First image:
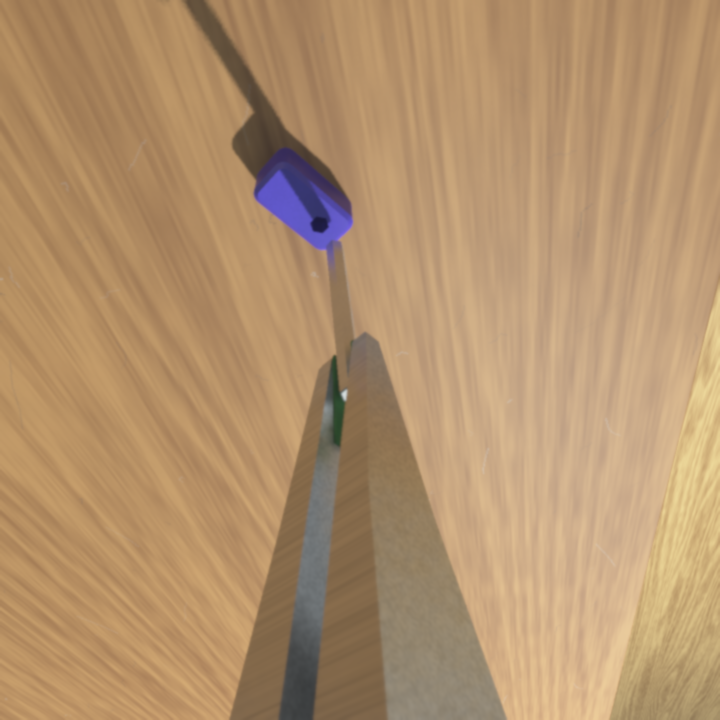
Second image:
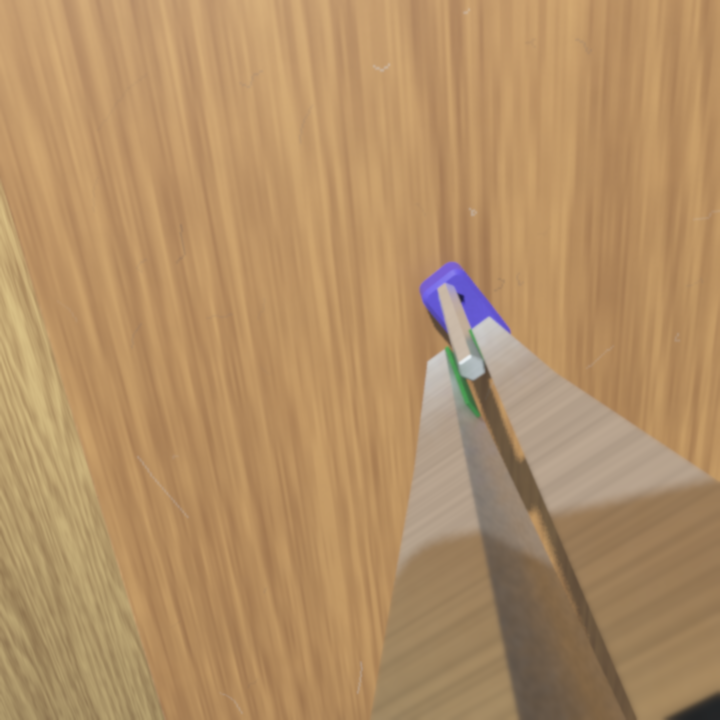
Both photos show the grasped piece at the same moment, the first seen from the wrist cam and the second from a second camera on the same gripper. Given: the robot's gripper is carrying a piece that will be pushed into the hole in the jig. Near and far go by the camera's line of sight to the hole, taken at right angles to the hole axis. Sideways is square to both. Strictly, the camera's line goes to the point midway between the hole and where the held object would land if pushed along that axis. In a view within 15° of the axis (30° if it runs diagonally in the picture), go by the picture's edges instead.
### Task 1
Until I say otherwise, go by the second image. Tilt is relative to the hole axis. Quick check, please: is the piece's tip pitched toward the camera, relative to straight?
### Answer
No

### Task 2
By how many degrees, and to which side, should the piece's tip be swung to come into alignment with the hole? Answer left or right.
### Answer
2 degrees, left

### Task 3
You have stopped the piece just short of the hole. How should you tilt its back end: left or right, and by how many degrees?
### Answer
Right, 2°

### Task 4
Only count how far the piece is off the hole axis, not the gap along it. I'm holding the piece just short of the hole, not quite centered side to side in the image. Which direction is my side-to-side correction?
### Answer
Rightward.

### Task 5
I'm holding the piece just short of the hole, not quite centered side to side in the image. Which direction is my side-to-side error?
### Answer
Leftward.

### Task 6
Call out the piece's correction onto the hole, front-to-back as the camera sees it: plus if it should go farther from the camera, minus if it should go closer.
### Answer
+7.6 mm

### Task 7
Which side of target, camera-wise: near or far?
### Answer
Near.

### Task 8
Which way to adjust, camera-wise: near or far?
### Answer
Far.
